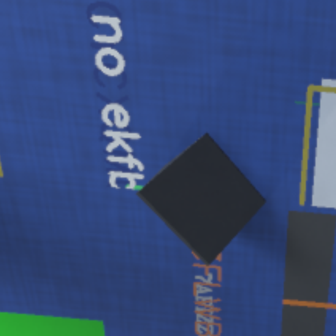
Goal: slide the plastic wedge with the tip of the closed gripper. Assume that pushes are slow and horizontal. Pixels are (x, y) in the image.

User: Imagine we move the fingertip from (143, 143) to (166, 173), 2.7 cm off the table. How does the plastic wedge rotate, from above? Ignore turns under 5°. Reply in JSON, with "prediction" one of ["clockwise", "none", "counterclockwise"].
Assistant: {"prediction": "none"}
